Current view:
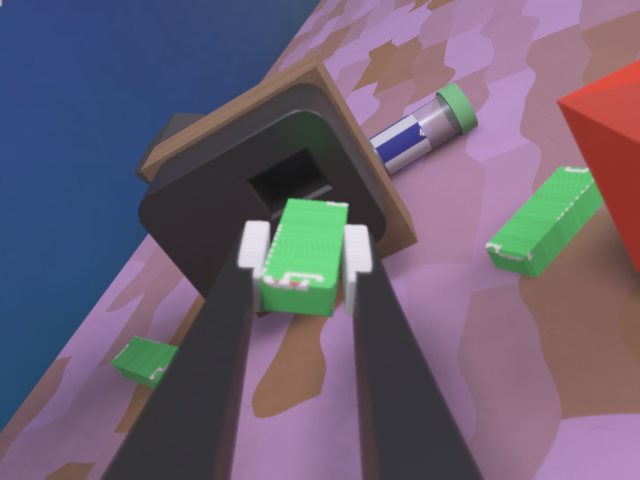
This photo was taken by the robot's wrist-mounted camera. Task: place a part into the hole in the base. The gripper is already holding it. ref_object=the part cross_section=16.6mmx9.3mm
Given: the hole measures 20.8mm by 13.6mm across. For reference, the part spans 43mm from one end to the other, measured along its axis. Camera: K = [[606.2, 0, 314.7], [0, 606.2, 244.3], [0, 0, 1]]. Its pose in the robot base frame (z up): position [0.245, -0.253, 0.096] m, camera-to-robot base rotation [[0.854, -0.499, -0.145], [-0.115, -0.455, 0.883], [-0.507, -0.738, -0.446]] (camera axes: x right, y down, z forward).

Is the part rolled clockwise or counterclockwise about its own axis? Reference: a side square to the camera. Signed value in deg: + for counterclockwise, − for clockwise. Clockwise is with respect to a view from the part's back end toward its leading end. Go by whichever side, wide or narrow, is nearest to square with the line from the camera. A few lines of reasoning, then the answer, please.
Across its leading end, its midline runs from (292, 212) to (343, 217)
Square to the camera, that would run from (292, 208) to (342, 221)
So it's rolled about 10° counterclockwise
So: +10
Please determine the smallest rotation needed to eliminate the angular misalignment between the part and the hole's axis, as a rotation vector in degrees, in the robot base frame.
[5, -1, 4]
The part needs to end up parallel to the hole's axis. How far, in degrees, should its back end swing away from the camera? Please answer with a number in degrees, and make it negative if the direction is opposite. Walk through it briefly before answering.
Leading end at (317, 214)
30 mm back along its center line: (304, 268)
If it were straight, that would be at (318, 273)
The difference has a component of 4.0 px towards the camera
At about 3.45 px/mm, that's 4.0 / 3.45 = 1.2 mm
Its back end leans asin(1.2 / 30) = 2° that way, so its leading end points away from the camera
So: +2
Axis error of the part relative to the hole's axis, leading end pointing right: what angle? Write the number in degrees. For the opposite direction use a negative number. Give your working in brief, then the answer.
Leading end at (317, 214)
30 mm back along its center line: (304, 268)
If it were straight, that would be at (318, 273)
The difference has a component of 14.3 px left
At about 4.14 px/mm, that's 14.3 / 4.14 = 3.5 mm
Its back end leans asin(3.5 / 30) = 7° that way, so its leading end points right
So: +7
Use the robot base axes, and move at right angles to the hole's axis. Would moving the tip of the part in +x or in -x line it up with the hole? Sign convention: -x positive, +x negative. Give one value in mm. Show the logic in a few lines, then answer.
Move right ≈ -9.1 mm, along [0.83, -0.11, -0.55]
Move away from the camera ≈ 1.1 mm, along [-0.54, 0.07, -0.84]
x: -9.1 × 0.83 + 1.1 × -0.54 = -8.1 mm
So: +8.1
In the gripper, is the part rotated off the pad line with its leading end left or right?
right
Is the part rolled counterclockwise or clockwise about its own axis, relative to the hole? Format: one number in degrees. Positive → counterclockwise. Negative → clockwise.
-33
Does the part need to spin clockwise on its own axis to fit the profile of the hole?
no
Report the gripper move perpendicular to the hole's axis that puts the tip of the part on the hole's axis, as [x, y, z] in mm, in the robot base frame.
[-8.2, 1.1, 4.1]
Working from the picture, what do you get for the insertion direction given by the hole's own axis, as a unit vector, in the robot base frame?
[0.13, 0.99, 0.00]
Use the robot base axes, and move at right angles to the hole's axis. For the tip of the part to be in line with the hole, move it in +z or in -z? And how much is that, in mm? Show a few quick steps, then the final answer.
Move right ≈ -9.1 mm, along [0.83, -0.11, -0.55]
Move away from the camera ≈ 1.1 mm, along [-0.54, 0.07, -0.84]
z: -9.1 × -0.55 + 1.1 × -0.84 = 4.1 mm
So: 4.1 mm +z
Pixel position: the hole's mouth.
(288, 184)
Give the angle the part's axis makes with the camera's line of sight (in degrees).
26
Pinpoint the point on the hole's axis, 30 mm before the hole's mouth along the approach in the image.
(284, 232)
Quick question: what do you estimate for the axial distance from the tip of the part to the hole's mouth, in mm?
21.0
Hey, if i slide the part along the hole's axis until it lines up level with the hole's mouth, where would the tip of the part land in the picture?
(317, 182)
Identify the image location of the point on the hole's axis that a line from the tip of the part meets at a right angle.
(285, 216)
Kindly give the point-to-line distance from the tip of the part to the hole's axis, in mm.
9.2
